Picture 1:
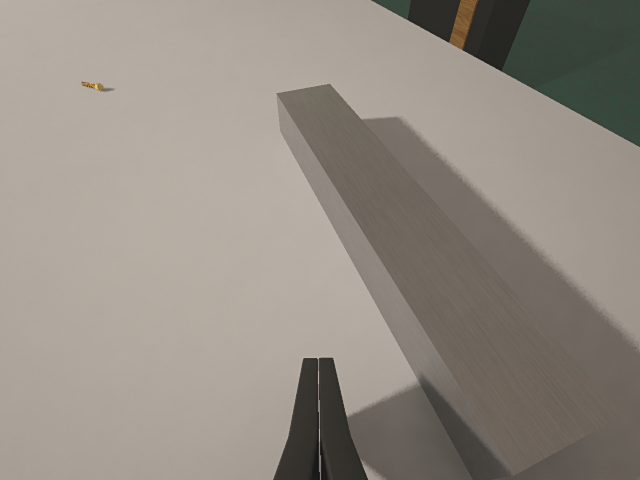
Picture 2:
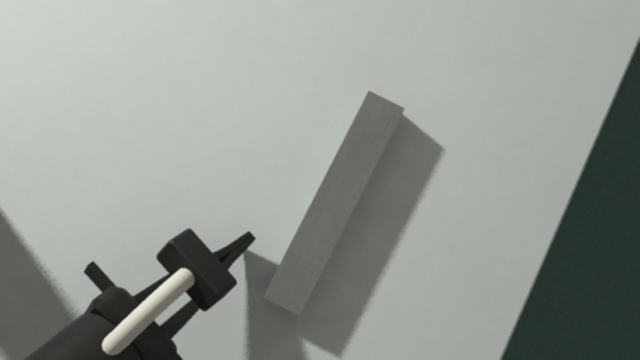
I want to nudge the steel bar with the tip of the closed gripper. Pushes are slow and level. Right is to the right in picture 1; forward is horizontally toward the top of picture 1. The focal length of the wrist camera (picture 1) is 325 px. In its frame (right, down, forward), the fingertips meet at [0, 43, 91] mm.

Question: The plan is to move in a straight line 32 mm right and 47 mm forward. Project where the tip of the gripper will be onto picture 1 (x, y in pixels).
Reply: [403, 258]

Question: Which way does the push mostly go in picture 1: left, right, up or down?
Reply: up

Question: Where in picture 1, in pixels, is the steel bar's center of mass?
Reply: [375, 210]

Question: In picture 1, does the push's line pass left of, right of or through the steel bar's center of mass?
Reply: Right of it

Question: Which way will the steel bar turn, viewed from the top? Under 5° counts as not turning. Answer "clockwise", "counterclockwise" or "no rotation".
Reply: counterclockwise

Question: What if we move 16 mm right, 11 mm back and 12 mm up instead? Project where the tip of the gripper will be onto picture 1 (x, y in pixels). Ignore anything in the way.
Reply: [387, 428]

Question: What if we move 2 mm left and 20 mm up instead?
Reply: [309, 369]

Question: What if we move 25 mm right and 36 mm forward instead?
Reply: [391, 284]
